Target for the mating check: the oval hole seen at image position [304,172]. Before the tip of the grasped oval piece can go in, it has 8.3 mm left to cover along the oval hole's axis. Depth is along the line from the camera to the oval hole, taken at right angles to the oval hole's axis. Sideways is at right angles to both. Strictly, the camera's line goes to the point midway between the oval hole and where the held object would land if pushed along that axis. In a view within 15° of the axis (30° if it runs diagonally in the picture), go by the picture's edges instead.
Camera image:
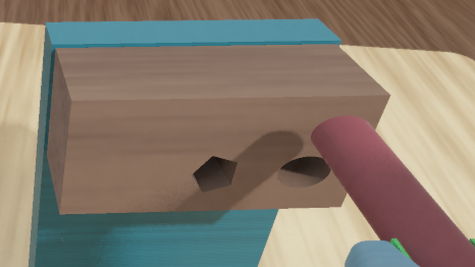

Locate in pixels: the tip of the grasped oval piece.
(340, 133)
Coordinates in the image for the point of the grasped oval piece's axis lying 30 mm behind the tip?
(424, 242)
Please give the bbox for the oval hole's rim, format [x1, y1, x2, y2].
[277, 156, 331, 187]
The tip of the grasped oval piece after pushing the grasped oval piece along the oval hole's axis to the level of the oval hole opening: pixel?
(320, 110)
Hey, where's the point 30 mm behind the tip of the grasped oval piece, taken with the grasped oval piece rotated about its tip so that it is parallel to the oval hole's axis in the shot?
(434, 241)
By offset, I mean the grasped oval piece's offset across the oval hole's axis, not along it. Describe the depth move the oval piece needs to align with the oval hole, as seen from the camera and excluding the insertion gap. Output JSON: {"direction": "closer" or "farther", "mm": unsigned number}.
{"direction": "farther", "mm": 11.8}
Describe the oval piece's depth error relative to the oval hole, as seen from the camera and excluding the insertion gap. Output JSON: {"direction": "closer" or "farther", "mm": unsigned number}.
{"direction": "closer", "mm": 11.8}
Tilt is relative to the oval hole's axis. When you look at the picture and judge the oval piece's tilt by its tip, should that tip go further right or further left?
The tip should go further left.
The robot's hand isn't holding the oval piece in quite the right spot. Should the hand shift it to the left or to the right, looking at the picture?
It should shift it to the left.
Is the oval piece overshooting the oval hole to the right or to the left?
right
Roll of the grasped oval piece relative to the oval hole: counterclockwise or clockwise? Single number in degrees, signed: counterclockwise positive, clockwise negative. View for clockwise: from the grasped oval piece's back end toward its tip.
0
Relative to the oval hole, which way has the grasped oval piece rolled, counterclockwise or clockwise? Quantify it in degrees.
0°
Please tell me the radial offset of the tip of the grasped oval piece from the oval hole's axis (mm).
15.2 mm
